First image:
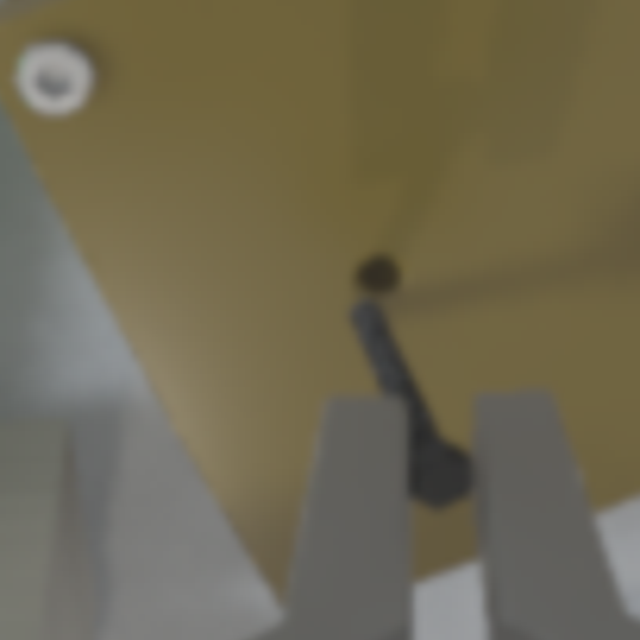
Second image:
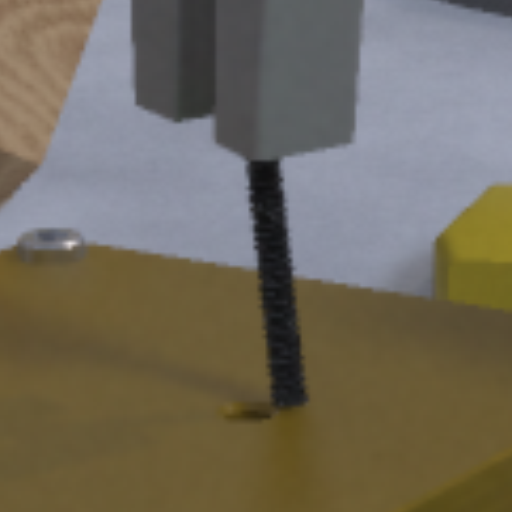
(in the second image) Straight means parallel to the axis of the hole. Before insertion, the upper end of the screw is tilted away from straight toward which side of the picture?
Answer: Left
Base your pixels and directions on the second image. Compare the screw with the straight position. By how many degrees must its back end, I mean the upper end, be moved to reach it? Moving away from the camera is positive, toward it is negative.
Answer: -6.4°
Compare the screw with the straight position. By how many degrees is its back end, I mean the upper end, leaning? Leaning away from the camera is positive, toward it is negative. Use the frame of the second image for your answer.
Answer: +6.4°
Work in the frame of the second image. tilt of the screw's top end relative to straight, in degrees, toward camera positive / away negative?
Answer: -6.4°
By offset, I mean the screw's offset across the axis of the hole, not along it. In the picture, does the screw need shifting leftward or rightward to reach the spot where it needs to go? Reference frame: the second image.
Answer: It needs shifting leftward.
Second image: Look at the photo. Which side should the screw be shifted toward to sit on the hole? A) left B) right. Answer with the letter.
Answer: A
